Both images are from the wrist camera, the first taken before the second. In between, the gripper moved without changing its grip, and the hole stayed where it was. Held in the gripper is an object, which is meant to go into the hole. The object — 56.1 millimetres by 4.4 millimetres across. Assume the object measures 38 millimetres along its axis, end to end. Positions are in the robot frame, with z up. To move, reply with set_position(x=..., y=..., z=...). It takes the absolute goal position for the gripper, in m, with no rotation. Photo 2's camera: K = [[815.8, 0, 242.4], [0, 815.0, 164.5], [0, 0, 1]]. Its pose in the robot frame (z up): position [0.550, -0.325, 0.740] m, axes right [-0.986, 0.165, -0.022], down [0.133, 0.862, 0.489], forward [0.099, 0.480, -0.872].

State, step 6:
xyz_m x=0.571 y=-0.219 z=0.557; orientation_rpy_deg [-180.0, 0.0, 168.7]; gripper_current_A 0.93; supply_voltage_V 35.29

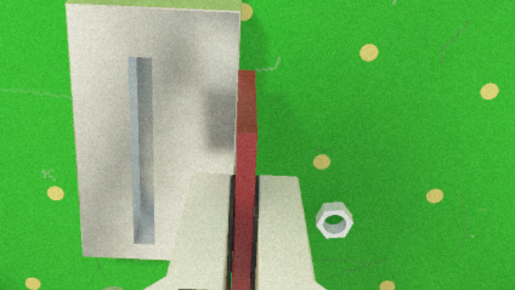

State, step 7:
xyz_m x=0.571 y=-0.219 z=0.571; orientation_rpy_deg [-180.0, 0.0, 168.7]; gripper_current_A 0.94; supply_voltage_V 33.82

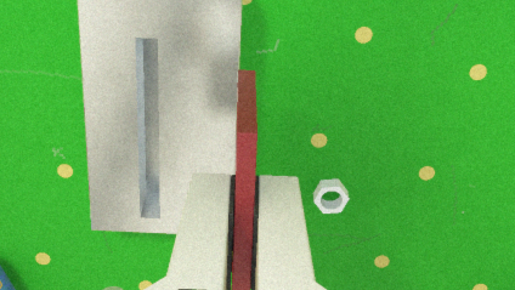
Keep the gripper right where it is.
set_position(x=0.571, y=-0.219, z=0.571)

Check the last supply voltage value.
33.82 V

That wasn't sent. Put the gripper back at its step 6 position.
set_position(x=0.571, y=-0.219, z=0.557)
